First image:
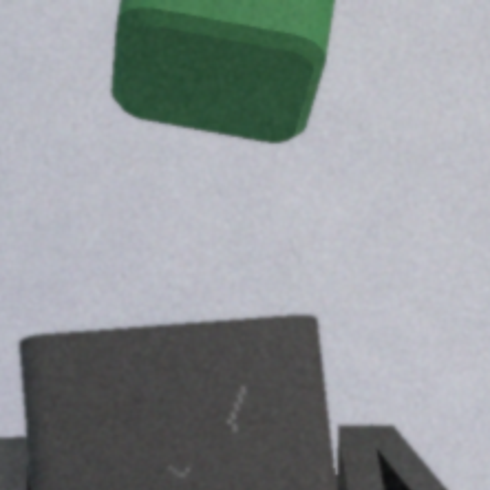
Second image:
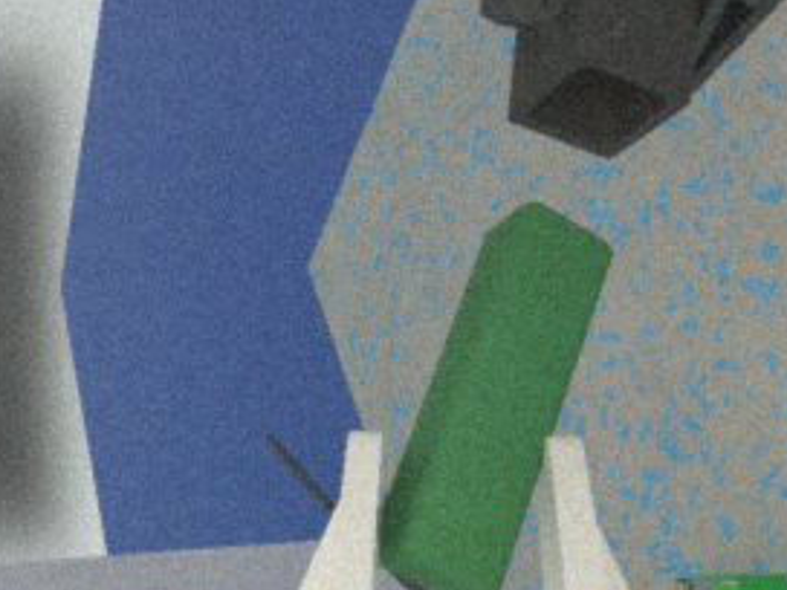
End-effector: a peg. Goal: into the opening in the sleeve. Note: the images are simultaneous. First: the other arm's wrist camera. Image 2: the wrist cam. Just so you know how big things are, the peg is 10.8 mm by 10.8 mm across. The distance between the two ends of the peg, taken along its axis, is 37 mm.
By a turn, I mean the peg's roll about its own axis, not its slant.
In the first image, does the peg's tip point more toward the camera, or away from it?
toward
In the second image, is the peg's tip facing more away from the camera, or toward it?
away
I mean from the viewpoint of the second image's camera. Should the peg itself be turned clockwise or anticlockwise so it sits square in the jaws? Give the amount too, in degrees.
anticlockwise, 24°
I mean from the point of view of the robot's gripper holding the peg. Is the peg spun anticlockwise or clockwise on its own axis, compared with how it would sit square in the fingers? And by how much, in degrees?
clockwise, 24°
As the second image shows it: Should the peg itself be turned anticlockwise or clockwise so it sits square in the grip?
anticlockwise
